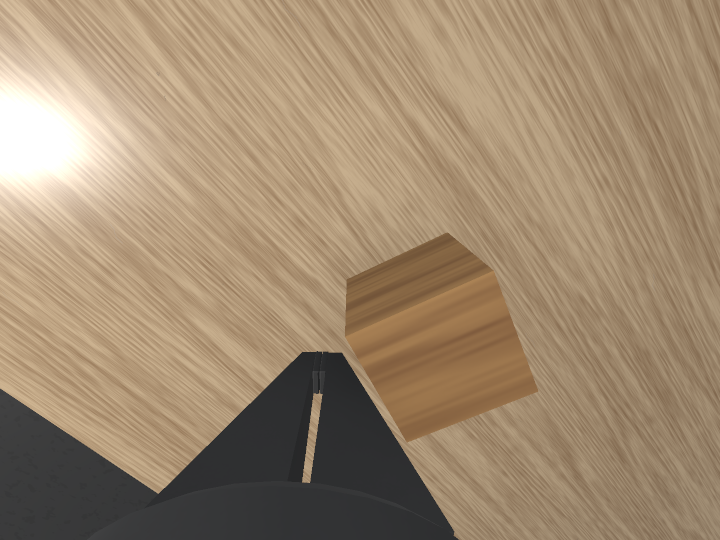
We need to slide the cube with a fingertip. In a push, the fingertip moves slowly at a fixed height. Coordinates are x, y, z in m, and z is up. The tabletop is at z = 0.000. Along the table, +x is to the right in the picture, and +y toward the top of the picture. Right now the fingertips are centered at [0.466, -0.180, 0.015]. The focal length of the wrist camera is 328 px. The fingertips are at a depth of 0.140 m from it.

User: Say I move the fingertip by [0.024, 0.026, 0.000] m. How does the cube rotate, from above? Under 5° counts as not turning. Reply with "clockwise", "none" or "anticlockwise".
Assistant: clockwise

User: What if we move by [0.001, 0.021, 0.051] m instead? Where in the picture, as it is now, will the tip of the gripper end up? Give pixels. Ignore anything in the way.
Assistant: [306, 411]
